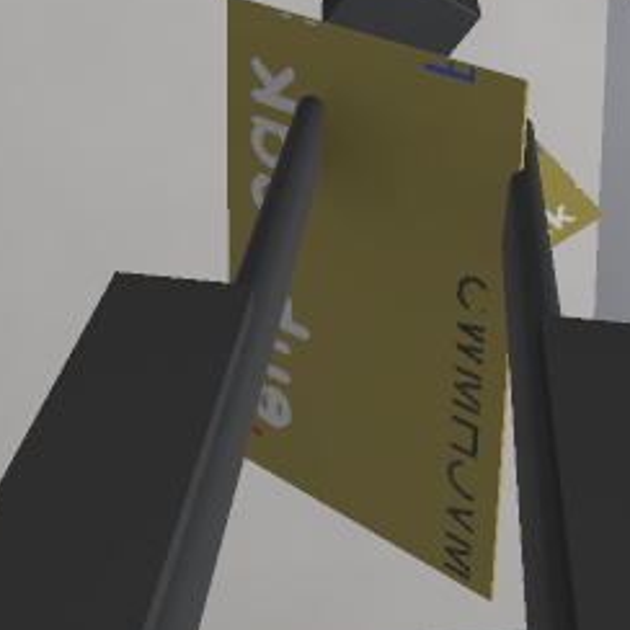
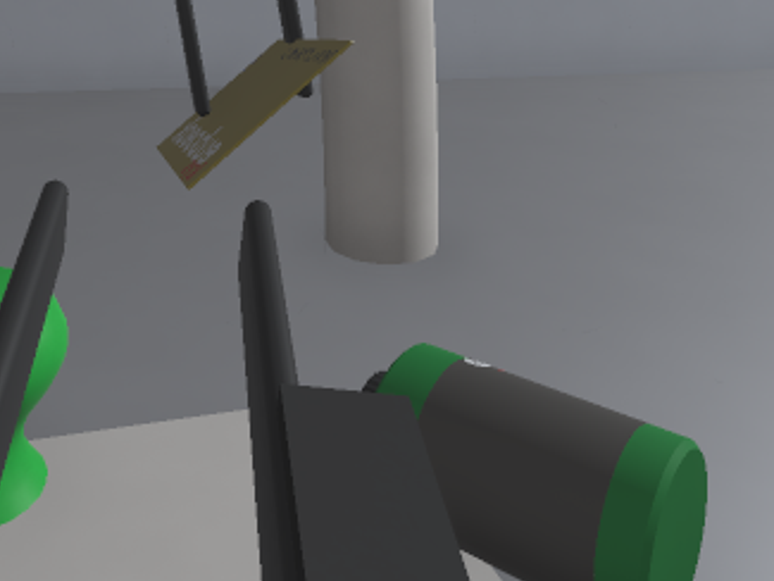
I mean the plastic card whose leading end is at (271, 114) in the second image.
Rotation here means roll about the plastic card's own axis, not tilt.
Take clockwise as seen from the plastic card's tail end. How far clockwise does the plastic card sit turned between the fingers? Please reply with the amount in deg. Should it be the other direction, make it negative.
+31

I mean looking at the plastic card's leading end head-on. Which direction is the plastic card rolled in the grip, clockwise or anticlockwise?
Anticlockwise

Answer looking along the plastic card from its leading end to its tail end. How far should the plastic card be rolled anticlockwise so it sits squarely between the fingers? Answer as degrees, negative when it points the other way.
-31

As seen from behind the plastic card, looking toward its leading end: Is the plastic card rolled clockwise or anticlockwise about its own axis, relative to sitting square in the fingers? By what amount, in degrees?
31 degrees clockwise
